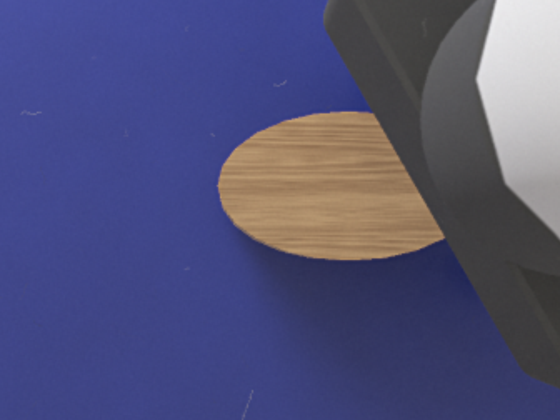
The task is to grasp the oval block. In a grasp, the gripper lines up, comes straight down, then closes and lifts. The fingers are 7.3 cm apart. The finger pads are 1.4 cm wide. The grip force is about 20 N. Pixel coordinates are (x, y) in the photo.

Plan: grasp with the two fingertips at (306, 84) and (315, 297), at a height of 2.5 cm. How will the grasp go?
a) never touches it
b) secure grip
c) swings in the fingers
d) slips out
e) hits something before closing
b
